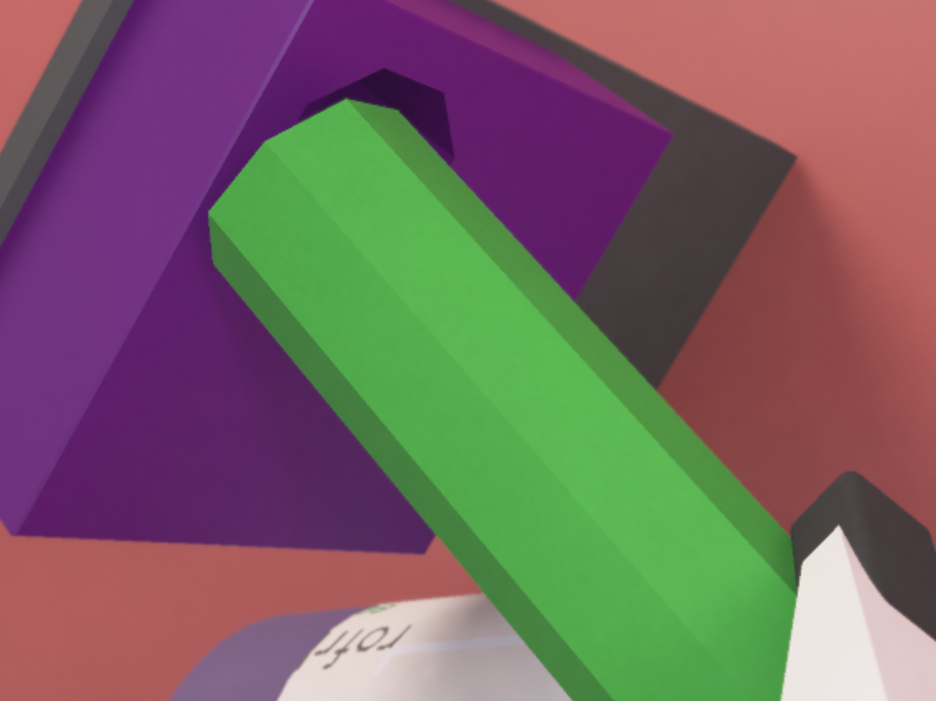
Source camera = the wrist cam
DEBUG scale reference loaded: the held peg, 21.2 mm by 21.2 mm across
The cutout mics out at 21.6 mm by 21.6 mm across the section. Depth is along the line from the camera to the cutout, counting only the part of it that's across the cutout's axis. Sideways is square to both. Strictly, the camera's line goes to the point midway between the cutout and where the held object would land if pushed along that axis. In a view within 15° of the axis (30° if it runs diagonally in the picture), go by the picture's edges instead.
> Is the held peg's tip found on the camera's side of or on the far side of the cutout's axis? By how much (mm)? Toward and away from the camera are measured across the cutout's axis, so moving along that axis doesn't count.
camera's side, 9.1 mm
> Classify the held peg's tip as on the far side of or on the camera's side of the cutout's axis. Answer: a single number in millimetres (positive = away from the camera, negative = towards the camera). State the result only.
-9.1
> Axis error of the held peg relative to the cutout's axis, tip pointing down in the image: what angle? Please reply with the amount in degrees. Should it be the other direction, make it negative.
-6
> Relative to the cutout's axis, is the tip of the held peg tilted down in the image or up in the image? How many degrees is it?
up, 6°
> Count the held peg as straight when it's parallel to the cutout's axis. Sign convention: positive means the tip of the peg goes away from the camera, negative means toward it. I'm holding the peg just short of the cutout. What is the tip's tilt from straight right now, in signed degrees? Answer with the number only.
-19
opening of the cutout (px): (364, 169)
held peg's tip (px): (306, 185)
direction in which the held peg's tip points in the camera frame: [-0.67, -0.68, 0.31]
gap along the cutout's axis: 5.1 mm
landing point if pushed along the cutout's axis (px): (280, 161)
